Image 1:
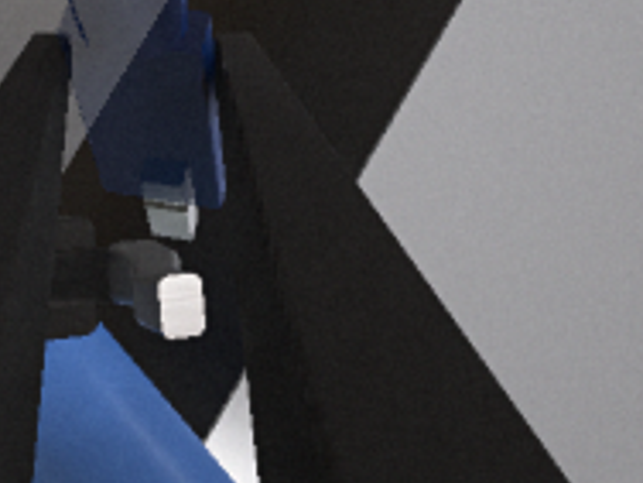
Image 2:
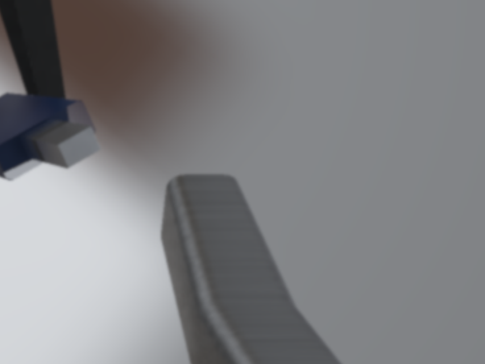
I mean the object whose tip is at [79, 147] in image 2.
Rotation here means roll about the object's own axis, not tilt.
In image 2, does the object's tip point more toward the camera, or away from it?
toward
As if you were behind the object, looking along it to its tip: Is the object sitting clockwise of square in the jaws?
yes
